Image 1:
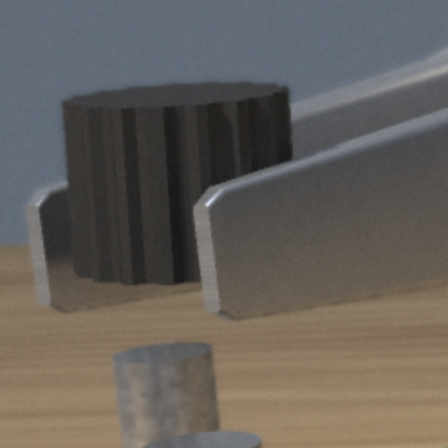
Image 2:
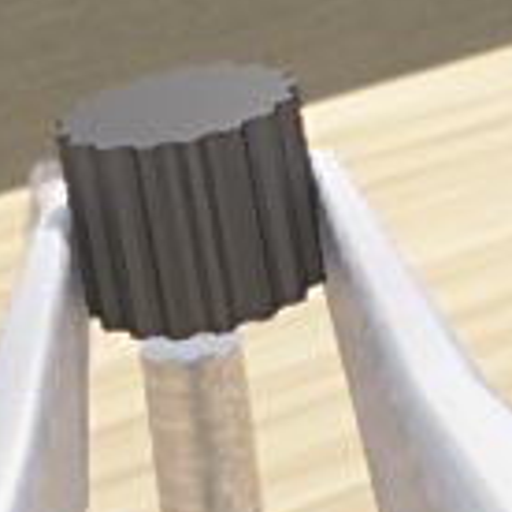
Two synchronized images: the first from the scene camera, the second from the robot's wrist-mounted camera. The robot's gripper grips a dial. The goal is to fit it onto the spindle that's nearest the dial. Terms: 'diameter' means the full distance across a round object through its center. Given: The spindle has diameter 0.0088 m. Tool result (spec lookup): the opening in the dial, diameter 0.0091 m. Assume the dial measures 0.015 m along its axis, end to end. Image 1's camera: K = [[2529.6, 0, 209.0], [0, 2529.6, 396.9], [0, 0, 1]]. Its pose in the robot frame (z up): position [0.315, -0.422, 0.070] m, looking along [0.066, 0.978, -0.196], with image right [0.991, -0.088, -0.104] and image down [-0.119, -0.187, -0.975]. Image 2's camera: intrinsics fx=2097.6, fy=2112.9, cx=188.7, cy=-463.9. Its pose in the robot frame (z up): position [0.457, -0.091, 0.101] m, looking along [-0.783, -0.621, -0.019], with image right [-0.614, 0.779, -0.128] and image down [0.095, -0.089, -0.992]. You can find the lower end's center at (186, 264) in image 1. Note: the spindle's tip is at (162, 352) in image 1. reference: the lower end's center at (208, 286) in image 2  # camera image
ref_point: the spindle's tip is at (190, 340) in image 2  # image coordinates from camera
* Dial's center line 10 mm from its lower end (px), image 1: (179, 152)
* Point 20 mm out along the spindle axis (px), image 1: (136, 122)
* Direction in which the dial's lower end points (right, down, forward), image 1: [0.06, 0.97, 0.22]
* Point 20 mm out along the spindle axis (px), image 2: (159, 103)
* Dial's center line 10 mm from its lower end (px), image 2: (186, 165)
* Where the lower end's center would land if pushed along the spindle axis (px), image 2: (218, 366)
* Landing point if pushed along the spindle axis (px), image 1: (194, 337)
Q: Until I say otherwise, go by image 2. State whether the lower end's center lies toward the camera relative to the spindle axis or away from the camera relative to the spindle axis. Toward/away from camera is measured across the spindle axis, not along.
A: Toward
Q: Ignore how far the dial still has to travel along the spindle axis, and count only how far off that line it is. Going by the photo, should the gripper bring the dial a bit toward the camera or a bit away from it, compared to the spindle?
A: A bit away from the camera, 6.1 mm.
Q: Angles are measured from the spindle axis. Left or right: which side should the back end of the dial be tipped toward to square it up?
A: Right
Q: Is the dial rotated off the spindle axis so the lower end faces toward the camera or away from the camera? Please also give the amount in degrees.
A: Away, 1°
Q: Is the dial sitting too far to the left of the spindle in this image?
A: No
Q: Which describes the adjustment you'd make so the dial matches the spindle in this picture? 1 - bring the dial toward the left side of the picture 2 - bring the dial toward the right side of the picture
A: 1
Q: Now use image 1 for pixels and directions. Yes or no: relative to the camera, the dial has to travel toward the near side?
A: Yes
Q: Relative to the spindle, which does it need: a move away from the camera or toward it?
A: toward
